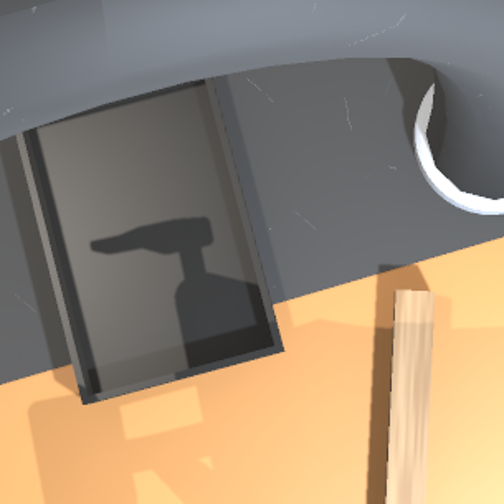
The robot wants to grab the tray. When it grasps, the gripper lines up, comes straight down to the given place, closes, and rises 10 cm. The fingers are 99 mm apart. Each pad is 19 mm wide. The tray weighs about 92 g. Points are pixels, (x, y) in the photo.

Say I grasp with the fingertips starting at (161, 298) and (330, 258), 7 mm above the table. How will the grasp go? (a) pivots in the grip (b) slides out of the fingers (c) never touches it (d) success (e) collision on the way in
d
